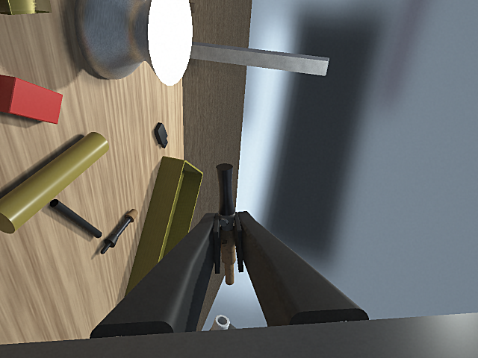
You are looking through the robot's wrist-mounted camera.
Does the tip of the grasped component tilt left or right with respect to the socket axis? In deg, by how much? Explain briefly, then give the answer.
Tip at [229, 282]
50 mm back along its center line: [226, 204]
If it were straight, that would be at [257, 206]
The difference has a component of 29.6 px left
At about 2.02 px/mm, that's 29.6 / 2.02 = 14.7 mm
Its tail end leans asin(14.7 / 50) = 17° that way, so its tip points right
=> right, 17°
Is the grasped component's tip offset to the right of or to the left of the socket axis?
left
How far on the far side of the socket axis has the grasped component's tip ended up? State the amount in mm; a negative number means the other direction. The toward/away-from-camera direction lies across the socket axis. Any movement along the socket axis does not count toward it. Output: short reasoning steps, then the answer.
Tip at [229, 282], socket at [222, 320]
Gap along the axis ≈ 22.9 mm
Pushed straight in, it lands at [218, 311]
Its miss has a component of 6.9 px to the far side
Scale that way ≈ 1.32 px/mm
Offset = 6.9 / 1.32 = 5.2 mm
=> +5.2
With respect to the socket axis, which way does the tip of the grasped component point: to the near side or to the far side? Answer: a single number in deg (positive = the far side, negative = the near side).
+7
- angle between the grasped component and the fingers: 68°
